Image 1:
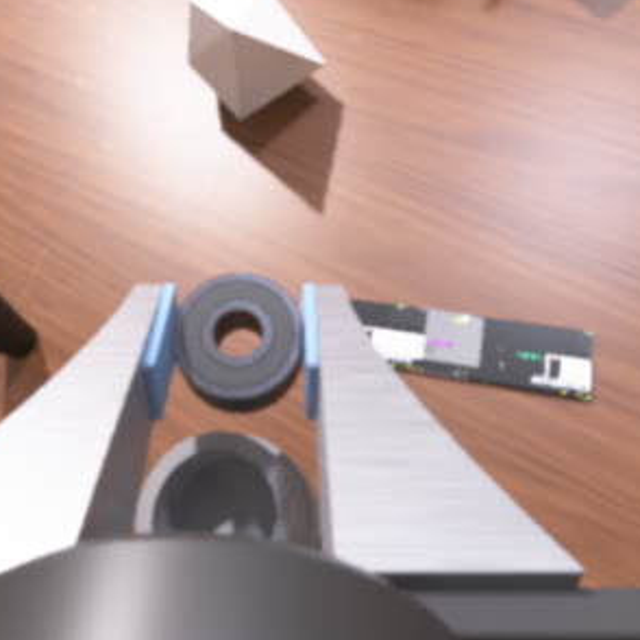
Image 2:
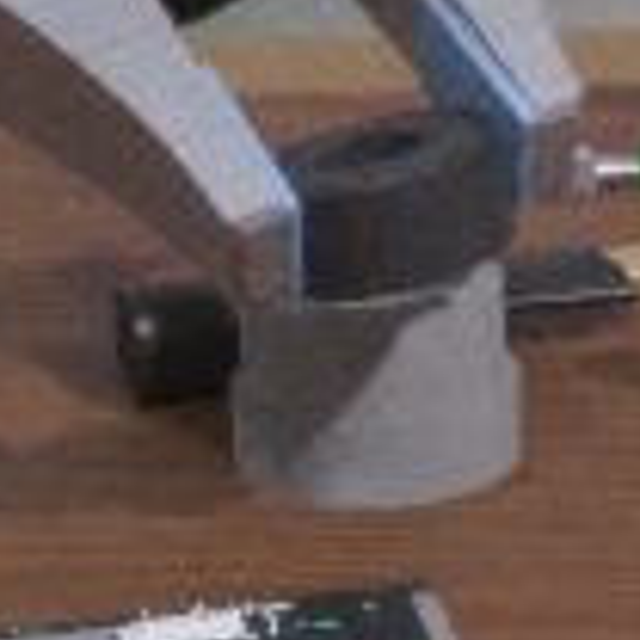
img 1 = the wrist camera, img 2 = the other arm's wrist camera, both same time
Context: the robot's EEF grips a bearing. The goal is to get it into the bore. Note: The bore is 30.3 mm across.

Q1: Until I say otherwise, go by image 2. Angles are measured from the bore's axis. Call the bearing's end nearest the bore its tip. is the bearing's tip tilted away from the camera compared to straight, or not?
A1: yes
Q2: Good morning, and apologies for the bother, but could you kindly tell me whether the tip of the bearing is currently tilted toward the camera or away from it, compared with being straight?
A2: Away
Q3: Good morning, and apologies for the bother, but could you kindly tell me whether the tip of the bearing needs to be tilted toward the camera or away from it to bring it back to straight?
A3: Toward
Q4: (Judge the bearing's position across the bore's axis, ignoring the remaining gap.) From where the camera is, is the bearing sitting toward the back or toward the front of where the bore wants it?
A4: front
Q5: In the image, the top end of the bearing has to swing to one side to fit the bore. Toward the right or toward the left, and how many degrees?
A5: Toward the right, 11°
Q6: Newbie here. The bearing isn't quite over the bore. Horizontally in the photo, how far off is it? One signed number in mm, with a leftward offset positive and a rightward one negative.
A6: -5 mm
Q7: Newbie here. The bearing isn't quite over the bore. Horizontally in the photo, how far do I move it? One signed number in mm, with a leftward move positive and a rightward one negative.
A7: +5 mm
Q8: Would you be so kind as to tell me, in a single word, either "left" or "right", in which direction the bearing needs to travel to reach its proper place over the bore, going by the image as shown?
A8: left
